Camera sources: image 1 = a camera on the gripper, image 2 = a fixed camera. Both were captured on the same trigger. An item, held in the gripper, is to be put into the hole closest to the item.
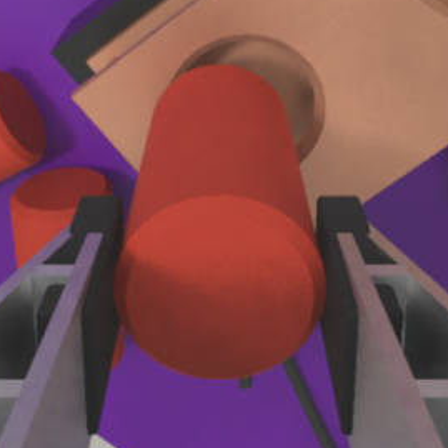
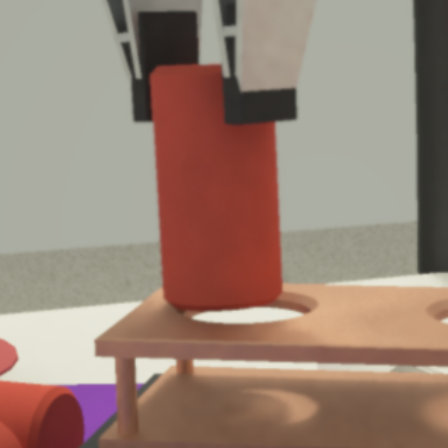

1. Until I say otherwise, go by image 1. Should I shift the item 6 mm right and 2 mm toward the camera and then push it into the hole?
No. Swing the item's tail end 2° right, pivoting on its tip. Then make that move, and slide it straight in.
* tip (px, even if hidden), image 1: (219, 126)
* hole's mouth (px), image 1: (245, 112)
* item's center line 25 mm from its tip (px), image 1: (219, 179)
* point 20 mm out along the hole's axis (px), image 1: (252, 151)
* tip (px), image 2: (223, 301)
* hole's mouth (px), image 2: (247, 305)
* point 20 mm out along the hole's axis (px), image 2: (245, 228)
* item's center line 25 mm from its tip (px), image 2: (218, 205)
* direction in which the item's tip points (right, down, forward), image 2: [0.04, 0.99, 0.15]
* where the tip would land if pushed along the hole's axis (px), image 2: (223, 303)
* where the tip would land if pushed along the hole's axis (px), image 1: (219, 125)
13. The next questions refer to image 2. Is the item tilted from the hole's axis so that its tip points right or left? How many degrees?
1° right
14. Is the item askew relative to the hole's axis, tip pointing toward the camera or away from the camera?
toward
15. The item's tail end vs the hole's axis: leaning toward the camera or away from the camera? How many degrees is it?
2° away
